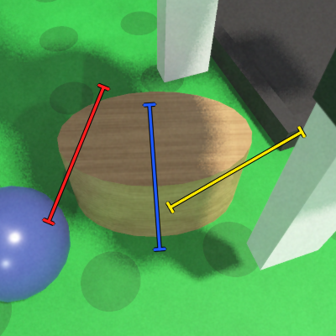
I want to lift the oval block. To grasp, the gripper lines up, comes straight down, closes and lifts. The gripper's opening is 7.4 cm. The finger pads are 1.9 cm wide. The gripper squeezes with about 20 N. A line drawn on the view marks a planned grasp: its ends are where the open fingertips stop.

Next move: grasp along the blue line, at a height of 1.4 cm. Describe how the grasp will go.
It's held firmly, and lifts cleanly.
